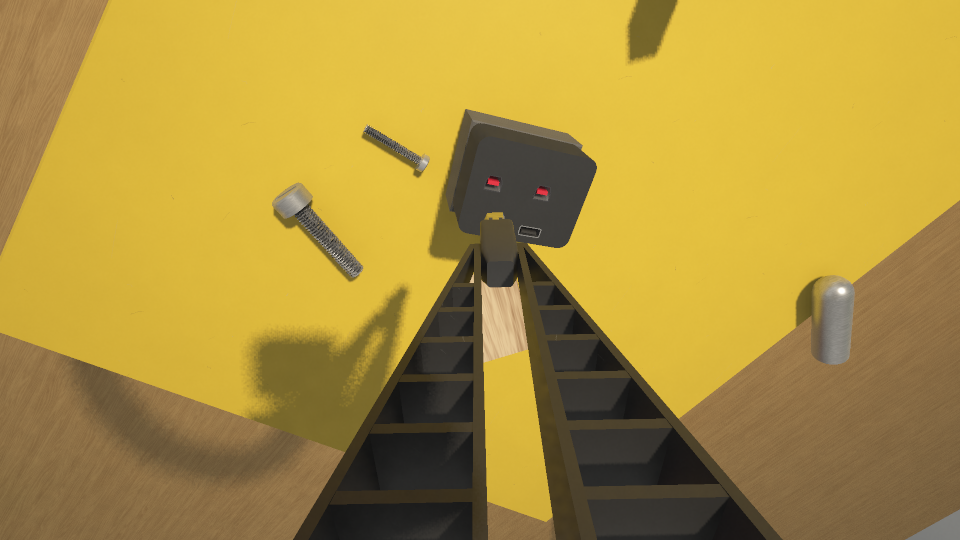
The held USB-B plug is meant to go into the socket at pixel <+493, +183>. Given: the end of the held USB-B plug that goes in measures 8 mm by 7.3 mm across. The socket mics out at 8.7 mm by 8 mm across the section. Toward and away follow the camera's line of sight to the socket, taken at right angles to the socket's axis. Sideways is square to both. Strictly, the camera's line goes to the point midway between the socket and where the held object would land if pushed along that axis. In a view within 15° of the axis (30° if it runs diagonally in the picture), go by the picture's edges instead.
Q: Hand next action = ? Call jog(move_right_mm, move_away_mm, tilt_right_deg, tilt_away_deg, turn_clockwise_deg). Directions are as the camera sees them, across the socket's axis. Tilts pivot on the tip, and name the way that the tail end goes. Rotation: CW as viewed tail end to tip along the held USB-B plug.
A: jog(6.8, 23.0, 7, 6, 15)
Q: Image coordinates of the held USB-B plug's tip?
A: (494, 221)
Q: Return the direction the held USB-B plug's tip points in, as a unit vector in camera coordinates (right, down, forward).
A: [-0.01, -0.49, 0.87]
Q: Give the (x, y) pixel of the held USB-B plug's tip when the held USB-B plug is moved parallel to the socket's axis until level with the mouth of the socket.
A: (464, 152)
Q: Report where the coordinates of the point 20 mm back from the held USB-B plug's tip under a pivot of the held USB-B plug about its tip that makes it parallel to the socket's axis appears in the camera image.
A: (506, 247)
